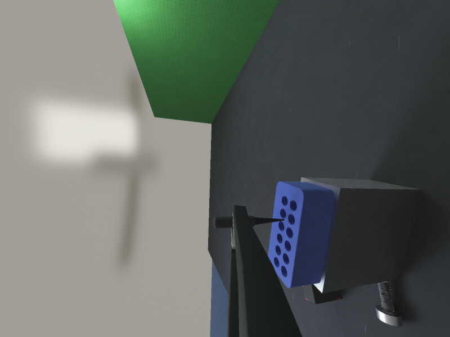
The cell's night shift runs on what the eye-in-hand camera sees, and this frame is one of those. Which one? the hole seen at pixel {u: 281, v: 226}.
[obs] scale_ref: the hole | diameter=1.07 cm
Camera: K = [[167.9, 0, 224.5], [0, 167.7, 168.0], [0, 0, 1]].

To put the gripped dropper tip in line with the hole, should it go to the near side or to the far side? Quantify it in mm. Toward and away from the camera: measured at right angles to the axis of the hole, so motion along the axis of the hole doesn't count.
far side, 9.4 mm
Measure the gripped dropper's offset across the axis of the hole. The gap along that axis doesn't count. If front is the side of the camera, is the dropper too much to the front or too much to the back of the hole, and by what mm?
Too much to the front, 9.4 mm.
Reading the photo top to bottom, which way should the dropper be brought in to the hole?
Toward the bottom
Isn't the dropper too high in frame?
Yes
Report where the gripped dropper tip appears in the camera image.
[284, 219]
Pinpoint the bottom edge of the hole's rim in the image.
[282, 231]
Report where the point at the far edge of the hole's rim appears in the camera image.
[278, 226]
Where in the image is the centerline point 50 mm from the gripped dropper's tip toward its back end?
[239, 221]
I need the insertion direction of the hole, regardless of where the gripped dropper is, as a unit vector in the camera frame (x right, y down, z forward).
[0.96, 0.05, 0.27]
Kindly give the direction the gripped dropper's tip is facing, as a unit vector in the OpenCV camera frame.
[0.96, 0.05, 0.27]
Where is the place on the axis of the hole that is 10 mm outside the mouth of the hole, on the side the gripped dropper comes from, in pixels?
[273, 226]
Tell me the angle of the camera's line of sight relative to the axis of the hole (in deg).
57 deg
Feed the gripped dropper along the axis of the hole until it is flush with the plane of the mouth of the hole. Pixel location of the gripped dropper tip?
[285, 219]
